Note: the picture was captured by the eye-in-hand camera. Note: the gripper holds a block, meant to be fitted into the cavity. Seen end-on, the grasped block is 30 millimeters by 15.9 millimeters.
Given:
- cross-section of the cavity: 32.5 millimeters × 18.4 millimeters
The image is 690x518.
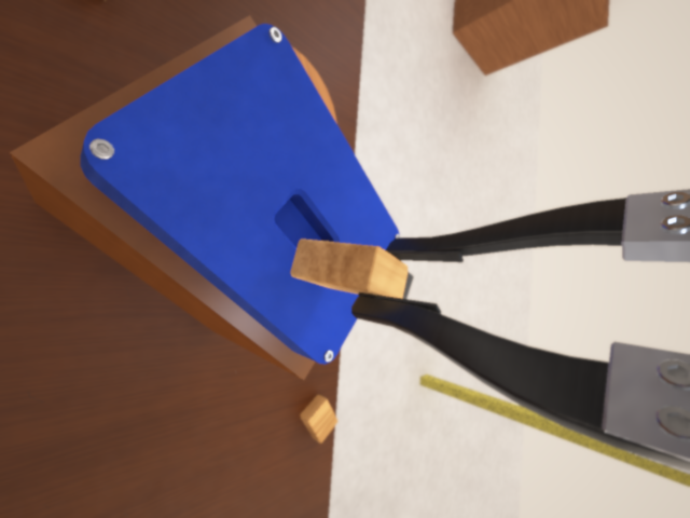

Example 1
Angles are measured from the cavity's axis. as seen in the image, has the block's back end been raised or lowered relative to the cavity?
it's been lowered.
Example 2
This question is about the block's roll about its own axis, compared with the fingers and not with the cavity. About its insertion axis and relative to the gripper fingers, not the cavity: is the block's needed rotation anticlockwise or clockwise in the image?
clockwise
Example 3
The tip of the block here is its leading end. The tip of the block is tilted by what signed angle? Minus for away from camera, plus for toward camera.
+11°
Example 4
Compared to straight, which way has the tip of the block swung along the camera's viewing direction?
Toward the camera
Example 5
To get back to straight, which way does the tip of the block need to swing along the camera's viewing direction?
Away from the camera
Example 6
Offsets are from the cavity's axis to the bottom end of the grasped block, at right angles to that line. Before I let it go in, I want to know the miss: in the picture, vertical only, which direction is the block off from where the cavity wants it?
Down
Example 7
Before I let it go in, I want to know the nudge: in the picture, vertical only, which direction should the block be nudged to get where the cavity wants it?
Up
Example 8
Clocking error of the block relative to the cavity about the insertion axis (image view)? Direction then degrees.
CCW 27 deg
